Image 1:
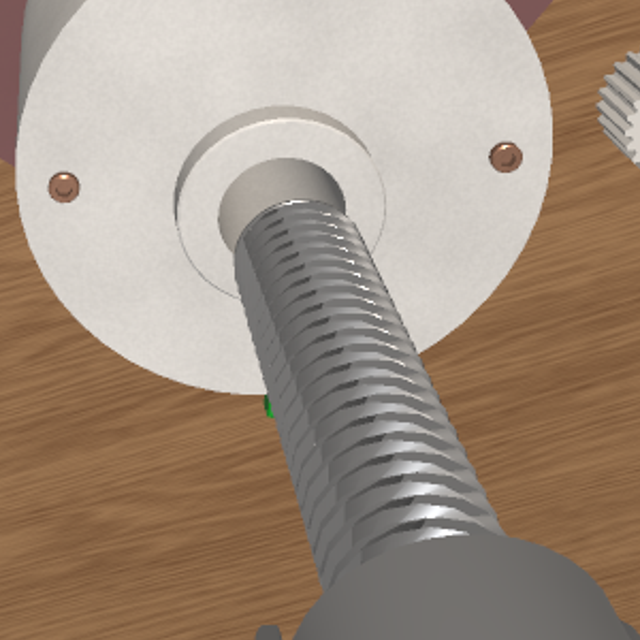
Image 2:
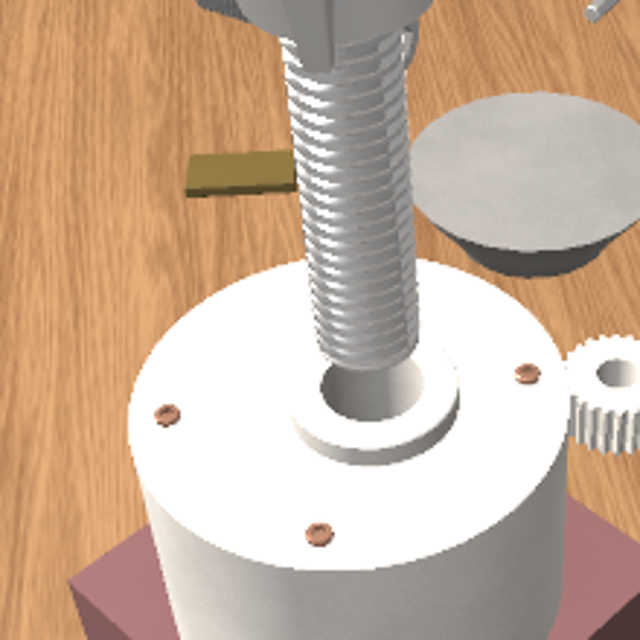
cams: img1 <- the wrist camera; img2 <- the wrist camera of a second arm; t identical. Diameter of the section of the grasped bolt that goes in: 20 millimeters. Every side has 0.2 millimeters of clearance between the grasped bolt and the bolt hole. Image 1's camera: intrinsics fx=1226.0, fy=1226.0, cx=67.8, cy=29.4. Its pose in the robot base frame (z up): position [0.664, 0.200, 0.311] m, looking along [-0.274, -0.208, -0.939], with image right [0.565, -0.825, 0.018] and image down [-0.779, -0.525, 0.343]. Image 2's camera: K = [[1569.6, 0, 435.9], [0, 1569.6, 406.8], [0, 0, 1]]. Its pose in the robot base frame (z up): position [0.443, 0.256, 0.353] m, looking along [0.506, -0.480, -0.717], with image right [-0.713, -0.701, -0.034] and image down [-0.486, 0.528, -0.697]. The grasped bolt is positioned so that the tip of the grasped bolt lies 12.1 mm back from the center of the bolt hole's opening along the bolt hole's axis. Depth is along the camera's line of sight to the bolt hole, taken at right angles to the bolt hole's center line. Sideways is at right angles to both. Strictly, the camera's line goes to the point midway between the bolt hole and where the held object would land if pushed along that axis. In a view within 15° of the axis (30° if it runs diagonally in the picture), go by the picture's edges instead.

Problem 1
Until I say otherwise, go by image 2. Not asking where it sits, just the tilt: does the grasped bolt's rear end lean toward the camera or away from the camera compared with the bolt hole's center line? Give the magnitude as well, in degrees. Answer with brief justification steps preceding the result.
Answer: If it were straight, the grasped bolt would be seen about 47° from end-on
It's seen about 47° from end-on
Its rear end leans 47 - 47 = 0°
Answer: 0 degrees
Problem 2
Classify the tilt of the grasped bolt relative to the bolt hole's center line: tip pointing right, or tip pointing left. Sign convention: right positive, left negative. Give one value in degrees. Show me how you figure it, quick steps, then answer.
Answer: Tip at (368, 338)
50 mm back along its center line: (349, 117)
If it were straight, that would be at (349, 117)
The difference has a component of 0.0 px left
At about 6.08 px/mm, that's 0.0 / 6.08 = 0.0 mm
Its rear end leans asin(0.0 / 50) = 0° that way
Answer: 0
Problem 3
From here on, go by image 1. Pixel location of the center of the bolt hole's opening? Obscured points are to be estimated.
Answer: (282, 215)
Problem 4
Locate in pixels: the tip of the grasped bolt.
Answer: (297, 254)
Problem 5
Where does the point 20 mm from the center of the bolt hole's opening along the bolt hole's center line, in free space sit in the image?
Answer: (307, 283)
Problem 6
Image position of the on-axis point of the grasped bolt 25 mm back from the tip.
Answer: (334, 354)
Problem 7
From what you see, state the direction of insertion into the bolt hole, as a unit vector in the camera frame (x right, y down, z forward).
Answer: [-0.02, -0.34, 0.94]
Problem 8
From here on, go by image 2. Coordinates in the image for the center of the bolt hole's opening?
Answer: (372, 384)
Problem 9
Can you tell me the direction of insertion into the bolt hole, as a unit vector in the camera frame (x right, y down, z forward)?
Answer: [0.03, 0.70, 0.72]
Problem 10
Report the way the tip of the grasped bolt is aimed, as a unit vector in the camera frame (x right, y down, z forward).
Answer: [0.03, 0.70, 0.72]
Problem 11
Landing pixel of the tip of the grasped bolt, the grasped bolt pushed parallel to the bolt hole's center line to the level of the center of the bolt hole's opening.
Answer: (372, 383)
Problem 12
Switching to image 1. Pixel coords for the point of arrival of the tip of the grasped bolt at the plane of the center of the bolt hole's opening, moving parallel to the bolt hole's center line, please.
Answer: (282, 215)
